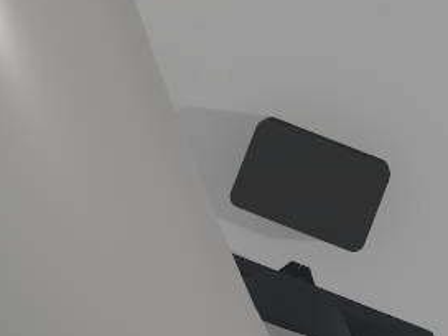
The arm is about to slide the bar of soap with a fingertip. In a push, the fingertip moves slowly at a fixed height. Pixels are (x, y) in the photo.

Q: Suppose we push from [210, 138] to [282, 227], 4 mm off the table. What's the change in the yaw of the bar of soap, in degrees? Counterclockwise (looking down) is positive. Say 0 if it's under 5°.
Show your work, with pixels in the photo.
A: In the photo, it goes mostly down.
The center of mass is at [311, 182].
The push's line passes left of the center of mass.
Pushing down, left of the center of mass, turns it counterclockwise.
Answer: 38
